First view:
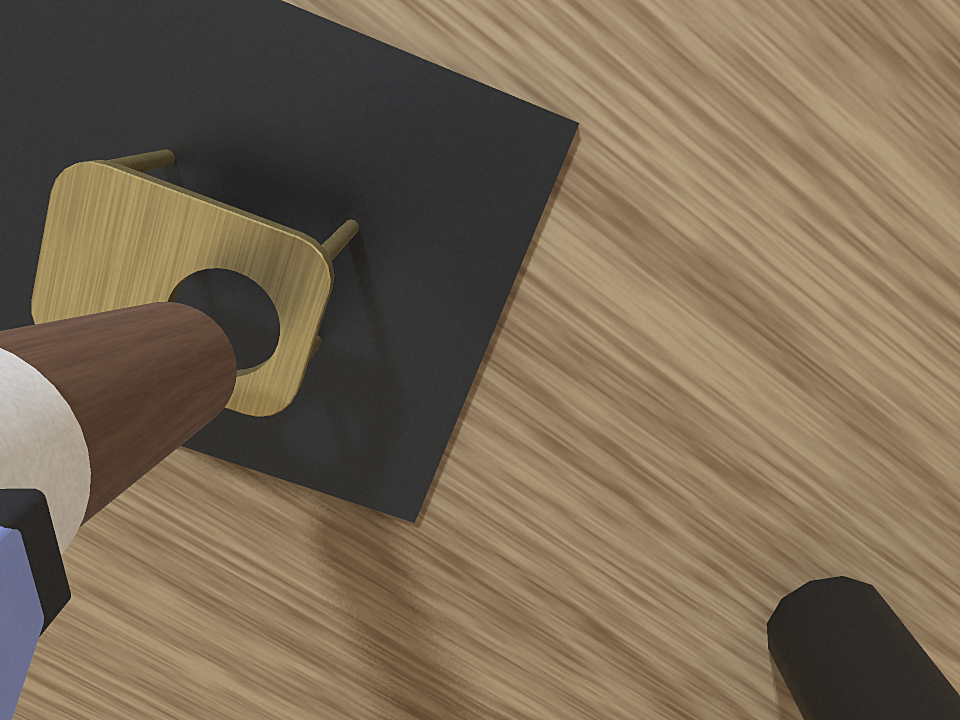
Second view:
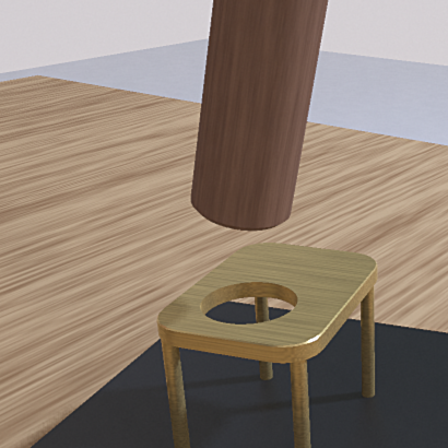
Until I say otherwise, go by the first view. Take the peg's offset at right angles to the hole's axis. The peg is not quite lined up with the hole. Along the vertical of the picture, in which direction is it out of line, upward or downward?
Downward
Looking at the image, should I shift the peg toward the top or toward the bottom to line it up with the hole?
Shift it toward the top of the image.
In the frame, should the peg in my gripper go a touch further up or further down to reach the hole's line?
up
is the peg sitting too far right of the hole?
no
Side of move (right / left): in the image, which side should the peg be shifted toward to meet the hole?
Right
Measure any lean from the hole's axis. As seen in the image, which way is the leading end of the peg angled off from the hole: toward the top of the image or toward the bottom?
bottom
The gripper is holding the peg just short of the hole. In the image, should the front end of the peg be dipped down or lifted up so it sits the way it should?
up
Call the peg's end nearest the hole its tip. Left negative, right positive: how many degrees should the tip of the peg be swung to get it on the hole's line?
5°
